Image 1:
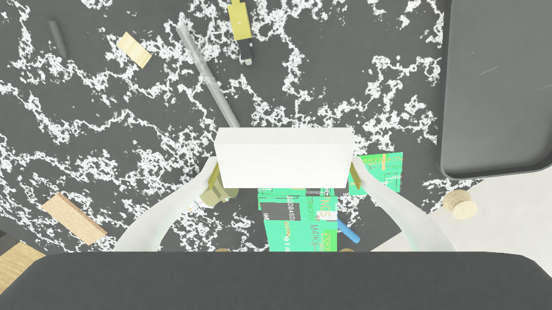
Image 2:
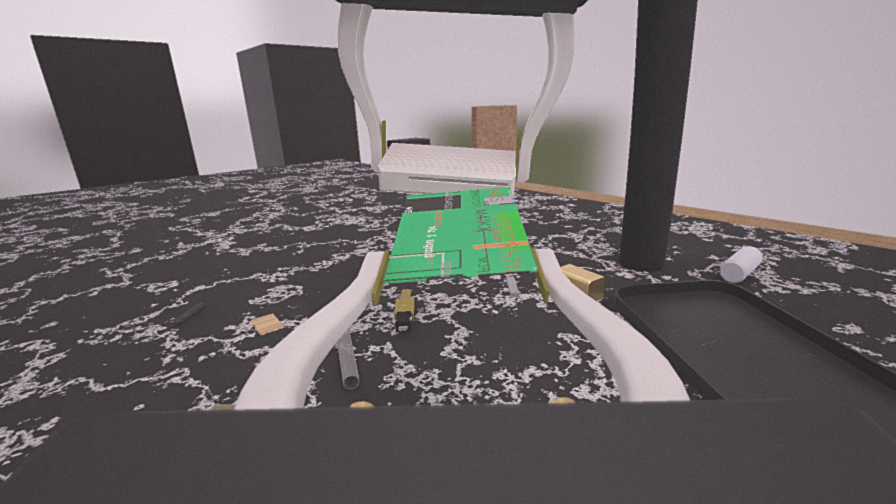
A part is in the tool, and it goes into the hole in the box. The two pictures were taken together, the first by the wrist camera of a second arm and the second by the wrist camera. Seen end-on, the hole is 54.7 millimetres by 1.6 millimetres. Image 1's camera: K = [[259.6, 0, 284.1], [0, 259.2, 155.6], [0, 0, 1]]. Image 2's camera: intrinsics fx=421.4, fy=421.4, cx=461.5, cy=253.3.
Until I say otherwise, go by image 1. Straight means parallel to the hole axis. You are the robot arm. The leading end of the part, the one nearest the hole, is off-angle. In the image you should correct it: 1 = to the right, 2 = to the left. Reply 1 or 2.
1
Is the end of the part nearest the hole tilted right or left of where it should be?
left
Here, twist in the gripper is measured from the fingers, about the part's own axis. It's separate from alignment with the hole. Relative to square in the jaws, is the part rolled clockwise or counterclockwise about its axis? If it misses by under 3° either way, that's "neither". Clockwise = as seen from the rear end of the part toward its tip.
Counterclockwise
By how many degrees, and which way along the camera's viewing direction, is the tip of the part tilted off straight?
6.6° away from the camera
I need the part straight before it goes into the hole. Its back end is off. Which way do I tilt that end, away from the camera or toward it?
Away from the camera.
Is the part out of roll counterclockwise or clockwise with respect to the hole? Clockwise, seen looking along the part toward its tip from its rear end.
Counterclockwise
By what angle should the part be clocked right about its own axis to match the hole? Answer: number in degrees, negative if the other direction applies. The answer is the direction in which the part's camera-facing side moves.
6.8
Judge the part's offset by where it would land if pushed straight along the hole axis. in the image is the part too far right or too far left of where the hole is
too far right
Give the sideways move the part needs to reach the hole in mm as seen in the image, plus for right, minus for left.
-2 mm
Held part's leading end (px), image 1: [297, 195]
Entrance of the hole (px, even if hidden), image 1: [295, 184]
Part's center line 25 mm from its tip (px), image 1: [299, 221]
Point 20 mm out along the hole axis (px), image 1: [294, 203]
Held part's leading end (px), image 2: [458, 191]
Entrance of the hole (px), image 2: [458, 181]
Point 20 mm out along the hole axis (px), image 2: [454, 198]
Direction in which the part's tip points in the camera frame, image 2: [-0.01, -0.48, 0.88]
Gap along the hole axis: 12 mm
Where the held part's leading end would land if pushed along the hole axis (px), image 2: [460, 181]
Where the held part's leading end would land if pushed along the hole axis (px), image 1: [297, 184]
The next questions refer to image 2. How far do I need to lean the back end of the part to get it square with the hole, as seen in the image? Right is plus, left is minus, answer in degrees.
-4.6°
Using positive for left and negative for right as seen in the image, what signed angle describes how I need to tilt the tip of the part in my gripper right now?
-4.6°
